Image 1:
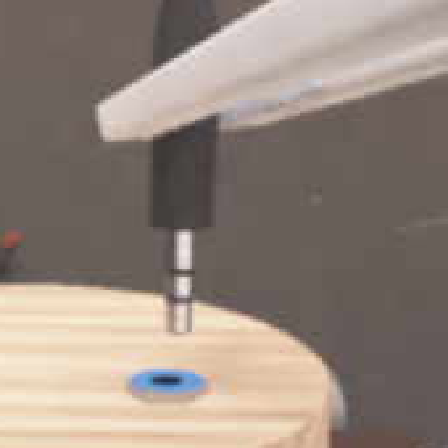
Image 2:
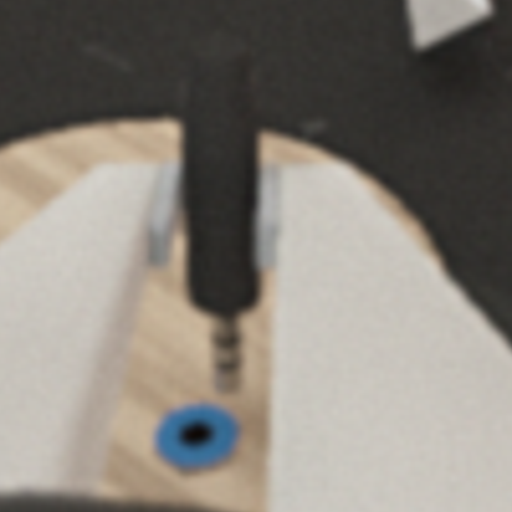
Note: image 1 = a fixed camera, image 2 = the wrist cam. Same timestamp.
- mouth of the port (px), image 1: (166, 380)
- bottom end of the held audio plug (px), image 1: (177, 333)
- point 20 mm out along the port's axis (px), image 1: (168, 228)
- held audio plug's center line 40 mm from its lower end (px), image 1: (187, 18)
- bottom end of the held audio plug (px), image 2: (228, 387)
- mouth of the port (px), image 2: (196, 434)
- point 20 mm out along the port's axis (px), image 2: (174, 310)
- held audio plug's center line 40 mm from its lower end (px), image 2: (218, 92)
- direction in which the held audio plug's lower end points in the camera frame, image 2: [0.00, 0.84, 0.54]
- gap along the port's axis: 4.8 mm
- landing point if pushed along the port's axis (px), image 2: (232, 416)
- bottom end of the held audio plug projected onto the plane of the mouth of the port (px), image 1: (177, 369)
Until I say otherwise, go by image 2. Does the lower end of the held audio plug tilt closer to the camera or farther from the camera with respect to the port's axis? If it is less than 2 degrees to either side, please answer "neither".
closer
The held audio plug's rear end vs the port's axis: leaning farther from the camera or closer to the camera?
farther
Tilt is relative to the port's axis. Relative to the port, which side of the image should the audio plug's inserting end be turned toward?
Right
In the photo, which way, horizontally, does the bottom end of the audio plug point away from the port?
Left
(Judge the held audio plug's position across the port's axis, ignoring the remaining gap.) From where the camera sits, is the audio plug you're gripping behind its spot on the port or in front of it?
Behind
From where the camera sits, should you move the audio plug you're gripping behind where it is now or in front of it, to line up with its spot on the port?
In front
